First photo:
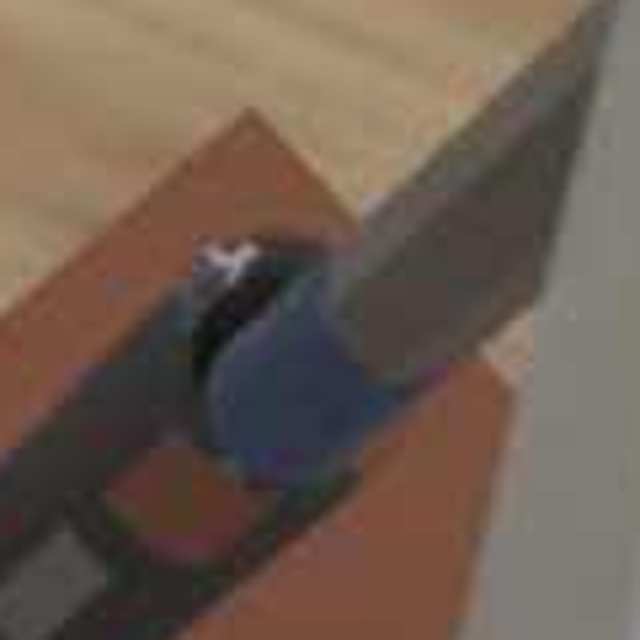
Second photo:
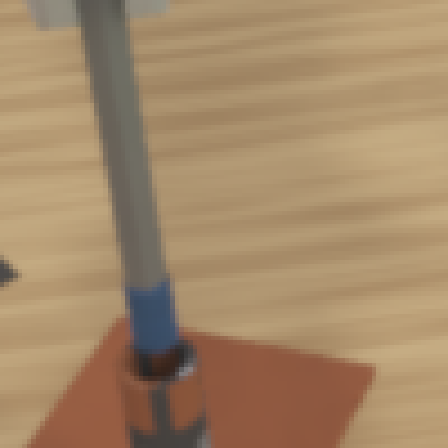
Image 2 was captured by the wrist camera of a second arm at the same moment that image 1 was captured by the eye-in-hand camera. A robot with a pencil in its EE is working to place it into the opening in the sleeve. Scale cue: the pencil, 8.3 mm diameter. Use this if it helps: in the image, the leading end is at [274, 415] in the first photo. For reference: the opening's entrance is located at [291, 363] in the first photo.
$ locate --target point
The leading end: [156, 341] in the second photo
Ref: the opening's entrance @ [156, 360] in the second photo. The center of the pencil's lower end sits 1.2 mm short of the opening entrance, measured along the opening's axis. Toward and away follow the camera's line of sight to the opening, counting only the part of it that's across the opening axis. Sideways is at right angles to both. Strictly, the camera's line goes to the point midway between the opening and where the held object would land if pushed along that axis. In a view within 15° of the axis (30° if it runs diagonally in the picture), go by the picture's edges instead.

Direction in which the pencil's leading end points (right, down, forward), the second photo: [0.05, 0.76, 0.65]
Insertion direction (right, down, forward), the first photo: [-0.52, 0.51, 0.68]
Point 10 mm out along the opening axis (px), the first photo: [373, 289]

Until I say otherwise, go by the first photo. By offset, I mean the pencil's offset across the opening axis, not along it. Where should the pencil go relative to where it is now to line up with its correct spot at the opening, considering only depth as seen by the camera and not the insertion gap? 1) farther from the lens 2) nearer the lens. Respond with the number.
1
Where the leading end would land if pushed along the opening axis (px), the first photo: [265, 424]
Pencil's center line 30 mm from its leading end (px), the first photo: [541, 177]
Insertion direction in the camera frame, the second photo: [0.05, 0.76, 0.65]
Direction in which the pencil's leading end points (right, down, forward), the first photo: [-0.52, 0.51, 0.68]
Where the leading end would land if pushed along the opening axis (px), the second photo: [157, 346]
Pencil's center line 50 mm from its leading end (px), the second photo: [115, 93]
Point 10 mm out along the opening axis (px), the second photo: [148, 315]

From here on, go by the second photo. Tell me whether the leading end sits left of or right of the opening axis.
Right
